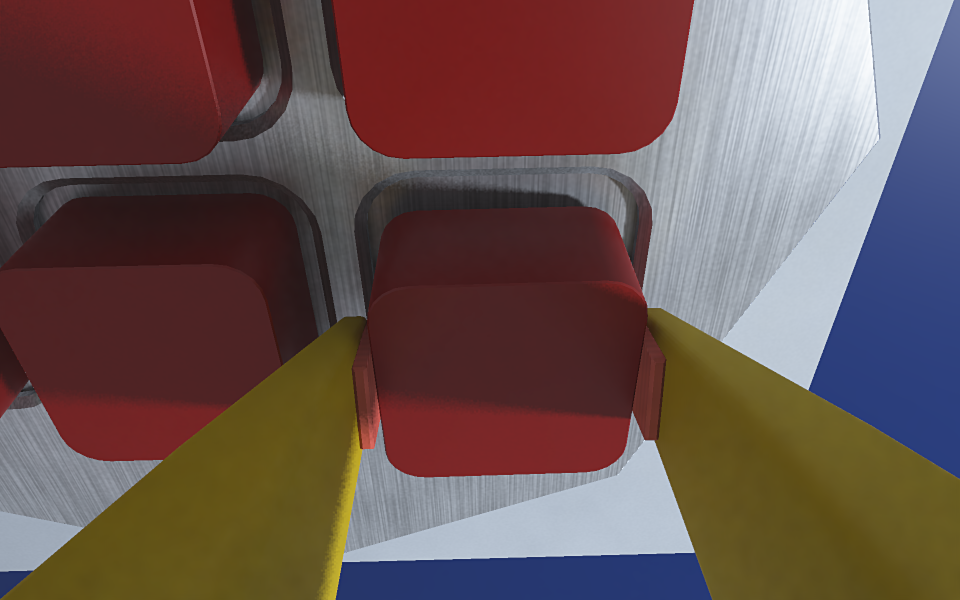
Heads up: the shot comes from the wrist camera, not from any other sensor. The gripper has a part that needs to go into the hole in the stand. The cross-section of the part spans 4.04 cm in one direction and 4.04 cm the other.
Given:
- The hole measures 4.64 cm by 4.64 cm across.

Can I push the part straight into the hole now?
Yes. It's lined up and straight, so slide it straight in.
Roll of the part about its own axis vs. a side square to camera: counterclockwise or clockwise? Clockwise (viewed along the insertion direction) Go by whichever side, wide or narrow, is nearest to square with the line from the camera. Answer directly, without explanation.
Clockwise
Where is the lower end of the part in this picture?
(499, 306)
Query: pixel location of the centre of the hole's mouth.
(503, 296)
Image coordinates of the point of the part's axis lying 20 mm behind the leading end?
(506, 382)
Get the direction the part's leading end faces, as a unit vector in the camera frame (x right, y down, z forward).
[-0.03, -0.59, 0.81]
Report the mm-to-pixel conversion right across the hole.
5.5
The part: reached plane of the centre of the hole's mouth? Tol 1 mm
Yes
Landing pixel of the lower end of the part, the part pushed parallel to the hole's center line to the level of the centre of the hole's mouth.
(499, 305)
